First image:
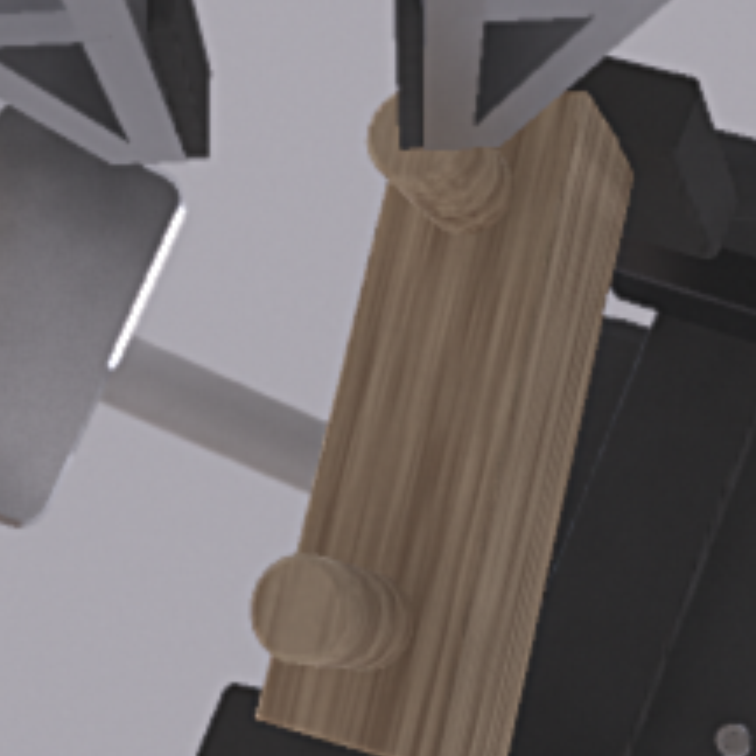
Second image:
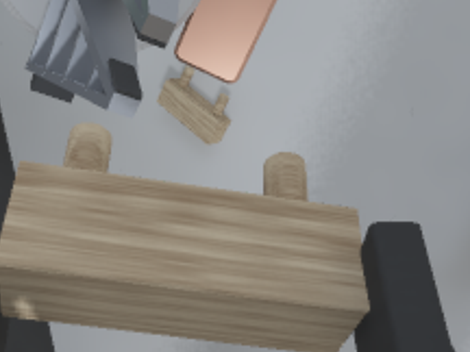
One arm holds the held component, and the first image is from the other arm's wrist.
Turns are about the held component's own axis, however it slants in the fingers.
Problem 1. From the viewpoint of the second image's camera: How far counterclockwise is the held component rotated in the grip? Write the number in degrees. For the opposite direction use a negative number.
-9
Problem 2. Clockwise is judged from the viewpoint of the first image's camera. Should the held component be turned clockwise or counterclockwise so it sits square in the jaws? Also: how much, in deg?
clockwise, 9 degrees
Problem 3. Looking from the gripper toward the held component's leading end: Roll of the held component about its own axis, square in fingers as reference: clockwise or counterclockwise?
clockwise
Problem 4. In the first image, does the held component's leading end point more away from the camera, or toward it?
toward
